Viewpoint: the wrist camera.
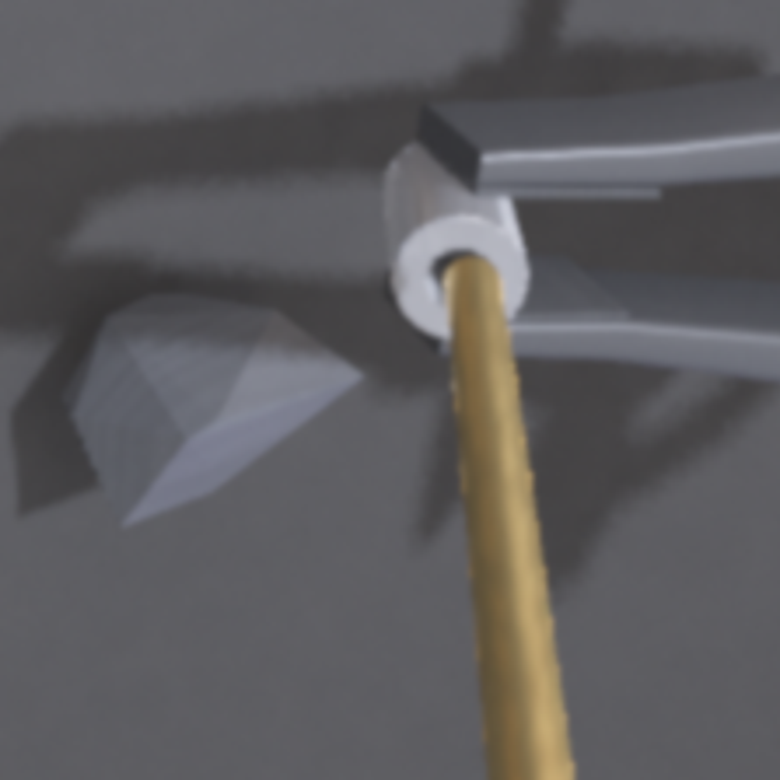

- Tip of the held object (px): (472, 282)
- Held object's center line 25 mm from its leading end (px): (483, 372)
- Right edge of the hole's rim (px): (494, 273)
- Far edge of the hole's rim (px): (466, 310)
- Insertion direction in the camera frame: [0.00, -0.34, 0.94]
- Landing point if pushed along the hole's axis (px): (466, 249)
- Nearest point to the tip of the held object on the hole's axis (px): (466, 313)
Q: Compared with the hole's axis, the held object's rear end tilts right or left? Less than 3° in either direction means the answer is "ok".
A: ok
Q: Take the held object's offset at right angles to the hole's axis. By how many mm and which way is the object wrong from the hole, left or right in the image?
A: 1.6 mm right
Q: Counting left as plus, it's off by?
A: -1.6 mm
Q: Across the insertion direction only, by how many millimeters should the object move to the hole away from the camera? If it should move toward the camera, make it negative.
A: +4.3 mm
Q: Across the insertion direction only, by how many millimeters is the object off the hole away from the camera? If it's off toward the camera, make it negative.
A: -4.3 mm
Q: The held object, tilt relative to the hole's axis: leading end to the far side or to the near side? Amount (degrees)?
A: 1° to the near side
